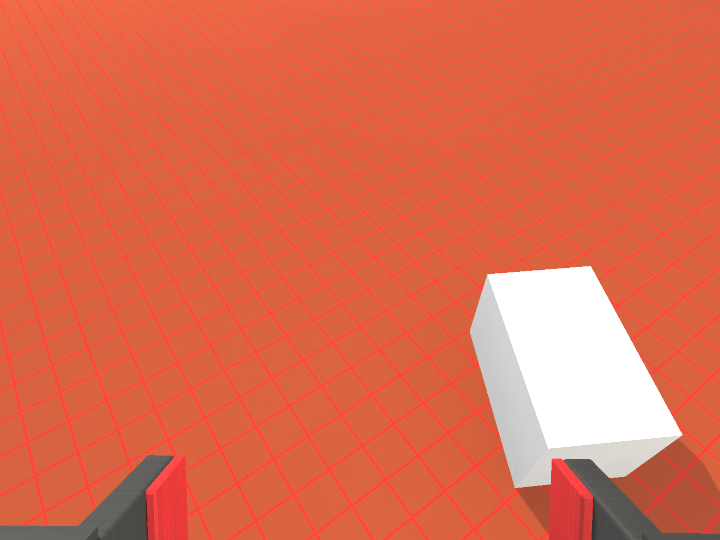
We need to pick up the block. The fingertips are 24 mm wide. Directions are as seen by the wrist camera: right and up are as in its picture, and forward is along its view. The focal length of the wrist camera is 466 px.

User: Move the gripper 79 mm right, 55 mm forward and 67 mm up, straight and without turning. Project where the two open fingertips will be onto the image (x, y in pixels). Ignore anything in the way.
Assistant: [478, 228] and [715, 228]

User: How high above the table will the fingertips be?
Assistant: 30 mm

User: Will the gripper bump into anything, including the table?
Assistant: Yes

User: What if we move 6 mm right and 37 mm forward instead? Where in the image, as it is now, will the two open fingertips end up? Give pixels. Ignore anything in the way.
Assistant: [253, 443] and [520, 446]
